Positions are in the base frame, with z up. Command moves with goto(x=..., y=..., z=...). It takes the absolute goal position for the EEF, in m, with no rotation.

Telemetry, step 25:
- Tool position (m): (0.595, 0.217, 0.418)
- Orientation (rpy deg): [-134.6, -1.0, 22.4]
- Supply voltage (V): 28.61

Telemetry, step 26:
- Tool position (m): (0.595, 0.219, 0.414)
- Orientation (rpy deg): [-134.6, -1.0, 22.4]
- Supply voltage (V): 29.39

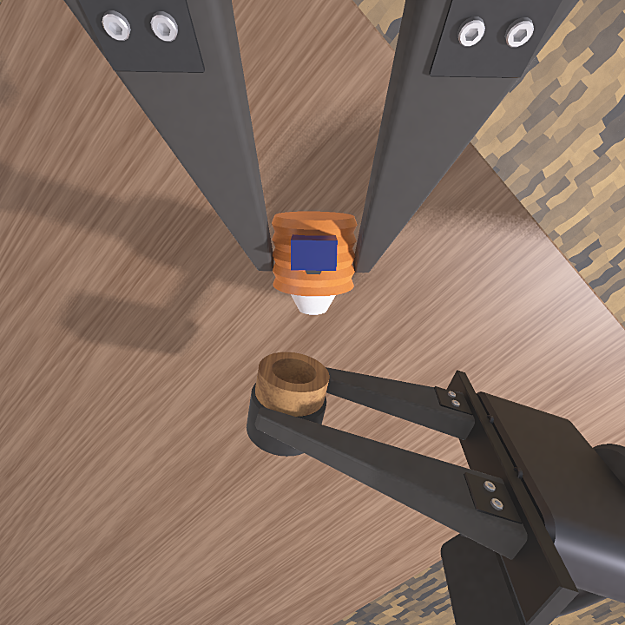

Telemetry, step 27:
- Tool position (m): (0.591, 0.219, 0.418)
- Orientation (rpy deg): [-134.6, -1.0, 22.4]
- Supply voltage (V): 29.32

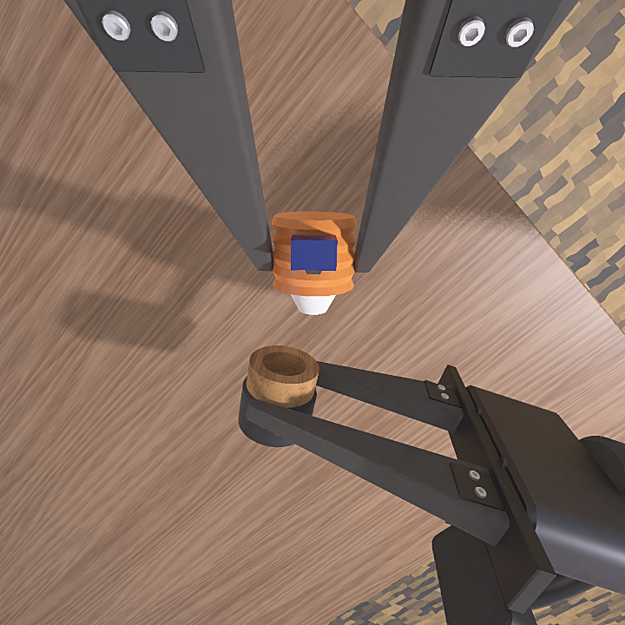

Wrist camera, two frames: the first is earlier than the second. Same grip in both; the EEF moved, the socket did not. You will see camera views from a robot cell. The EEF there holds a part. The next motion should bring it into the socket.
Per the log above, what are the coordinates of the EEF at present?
(0.591, 0.219, 0.418)

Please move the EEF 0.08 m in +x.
goto(x=0.671, y=0.219, z=0.418)

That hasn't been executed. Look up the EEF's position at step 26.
(0.595, 0.219, 0.414)
